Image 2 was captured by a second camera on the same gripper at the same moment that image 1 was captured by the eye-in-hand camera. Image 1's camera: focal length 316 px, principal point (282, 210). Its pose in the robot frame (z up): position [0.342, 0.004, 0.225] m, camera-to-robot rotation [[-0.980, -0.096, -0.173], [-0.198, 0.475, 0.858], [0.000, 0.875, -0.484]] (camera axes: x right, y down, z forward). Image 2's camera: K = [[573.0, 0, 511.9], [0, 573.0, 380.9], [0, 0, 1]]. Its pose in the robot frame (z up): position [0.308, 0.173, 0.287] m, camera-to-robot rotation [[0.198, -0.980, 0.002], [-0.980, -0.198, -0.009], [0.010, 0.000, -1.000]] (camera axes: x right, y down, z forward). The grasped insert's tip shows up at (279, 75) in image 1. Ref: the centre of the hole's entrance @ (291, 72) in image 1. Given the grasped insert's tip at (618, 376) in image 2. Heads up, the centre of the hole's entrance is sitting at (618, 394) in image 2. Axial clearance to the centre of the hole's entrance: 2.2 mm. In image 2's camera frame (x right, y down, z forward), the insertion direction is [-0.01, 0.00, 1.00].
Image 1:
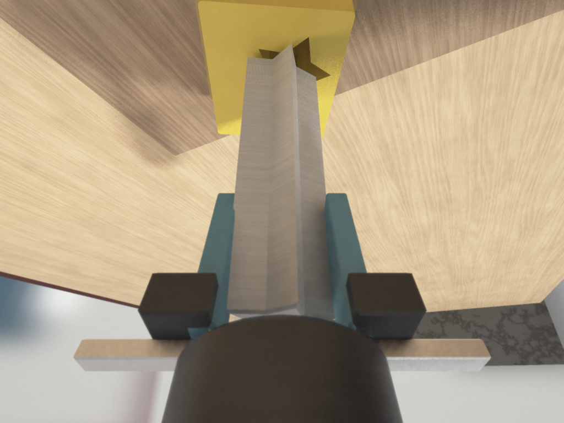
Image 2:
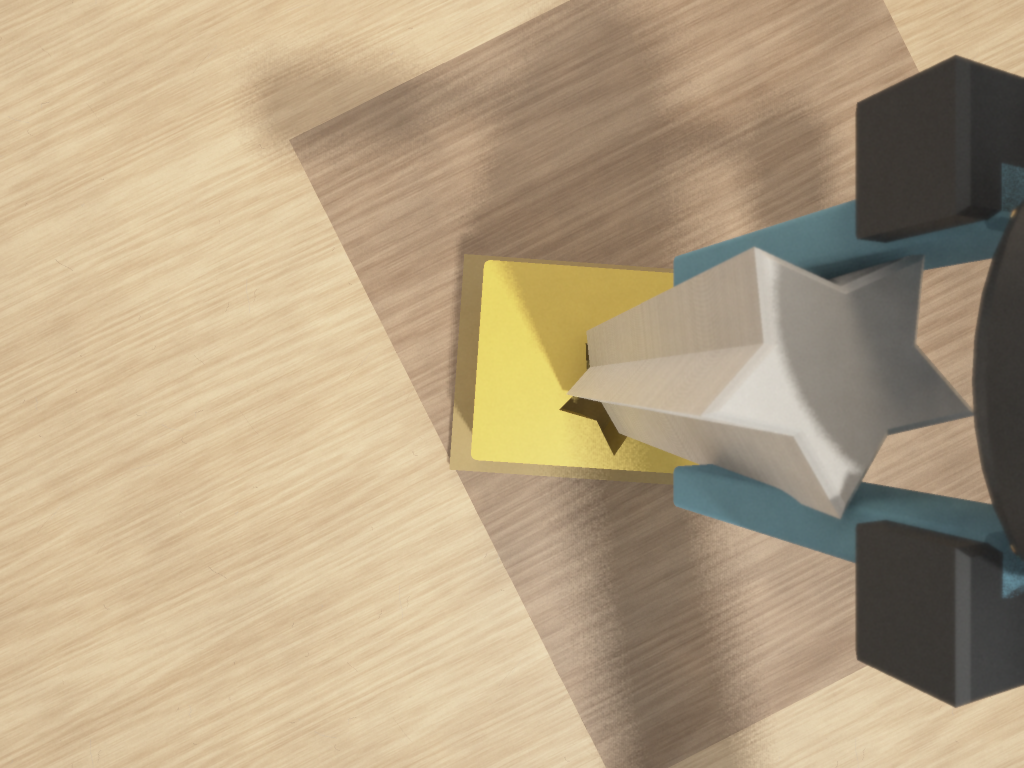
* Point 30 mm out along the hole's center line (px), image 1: (291, 108)
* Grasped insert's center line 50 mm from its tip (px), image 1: (278, 136)
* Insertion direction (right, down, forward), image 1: [0.00, -0.87, 0.48]
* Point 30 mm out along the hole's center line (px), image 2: (635, 396)
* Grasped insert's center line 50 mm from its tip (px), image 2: (656, 375)
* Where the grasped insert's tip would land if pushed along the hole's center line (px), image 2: (617, 376)
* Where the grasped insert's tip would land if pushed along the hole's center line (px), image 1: (279, 73)

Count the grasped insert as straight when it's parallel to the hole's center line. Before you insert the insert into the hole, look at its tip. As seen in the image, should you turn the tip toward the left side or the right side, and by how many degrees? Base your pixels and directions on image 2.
The right side, 2 degrees

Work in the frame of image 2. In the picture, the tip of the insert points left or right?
left

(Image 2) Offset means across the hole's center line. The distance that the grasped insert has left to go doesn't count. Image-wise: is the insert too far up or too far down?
Too far up

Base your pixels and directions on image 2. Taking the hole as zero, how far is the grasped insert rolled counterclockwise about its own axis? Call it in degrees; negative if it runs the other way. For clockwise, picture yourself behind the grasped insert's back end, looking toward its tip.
4

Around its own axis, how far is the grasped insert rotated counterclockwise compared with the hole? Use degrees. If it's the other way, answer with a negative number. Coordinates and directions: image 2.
4

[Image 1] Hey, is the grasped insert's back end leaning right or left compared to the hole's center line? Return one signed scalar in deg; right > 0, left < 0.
0

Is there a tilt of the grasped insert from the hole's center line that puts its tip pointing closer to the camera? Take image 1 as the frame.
No

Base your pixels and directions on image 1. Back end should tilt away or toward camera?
away
